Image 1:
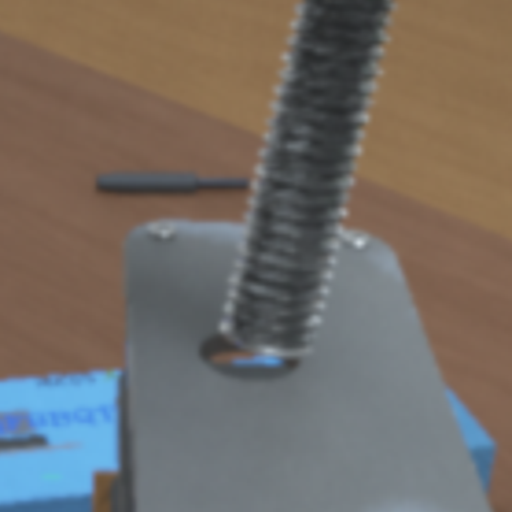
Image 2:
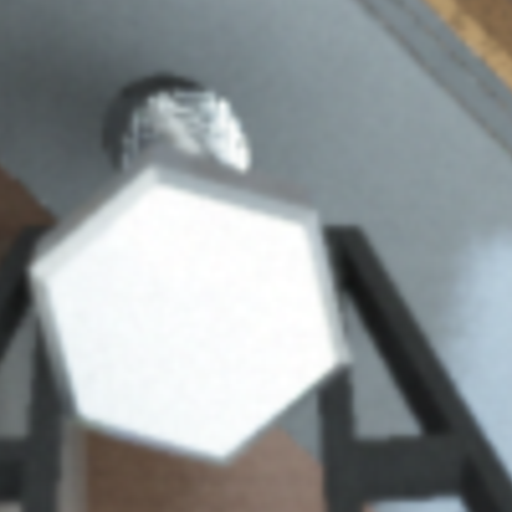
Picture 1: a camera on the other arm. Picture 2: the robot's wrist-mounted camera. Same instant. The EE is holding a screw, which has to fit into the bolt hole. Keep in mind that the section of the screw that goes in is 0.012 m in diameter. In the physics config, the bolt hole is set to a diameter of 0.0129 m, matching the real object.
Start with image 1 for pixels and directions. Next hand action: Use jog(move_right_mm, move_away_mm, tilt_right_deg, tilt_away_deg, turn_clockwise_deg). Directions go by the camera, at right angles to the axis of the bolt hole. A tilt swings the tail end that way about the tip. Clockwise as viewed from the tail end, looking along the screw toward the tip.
jog(-1.7, 1.3, -7, -8, 0)
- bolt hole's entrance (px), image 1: (249, 355)
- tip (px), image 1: (265, 340)
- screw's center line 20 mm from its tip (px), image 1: (301, 186)
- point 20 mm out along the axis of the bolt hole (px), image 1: (264, 208)
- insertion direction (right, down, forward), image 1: [-0.13, 0.88, 0.46]
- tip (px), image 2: (184, 143)
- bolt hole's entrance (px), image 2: (164, 132)
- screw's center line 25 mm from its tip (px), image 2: (186, 191)
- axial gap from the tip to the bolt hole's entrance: 3.0 mm
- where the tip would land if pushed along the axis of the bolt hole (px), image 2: (185, 133)
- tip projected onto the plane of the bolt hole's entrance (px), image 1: (262, 361)
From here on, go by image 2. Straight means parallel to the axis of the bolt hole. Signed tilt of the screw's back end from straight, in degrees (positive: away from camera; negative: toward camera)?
-11°
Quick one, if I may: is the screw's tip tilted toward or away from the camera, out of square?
Away
